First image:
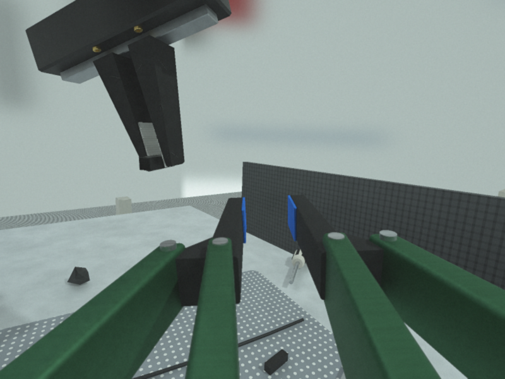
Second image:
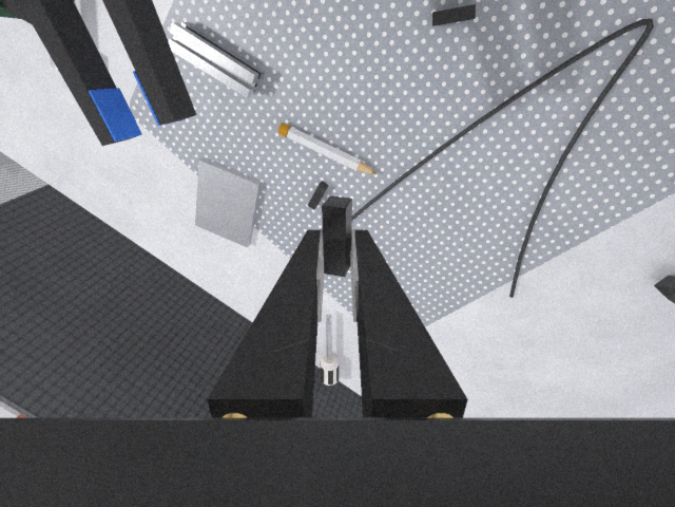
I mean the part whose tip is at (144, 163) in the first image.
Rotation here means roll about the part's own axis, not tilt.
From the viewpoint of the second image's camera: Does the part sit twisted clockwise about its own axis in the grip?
Yes
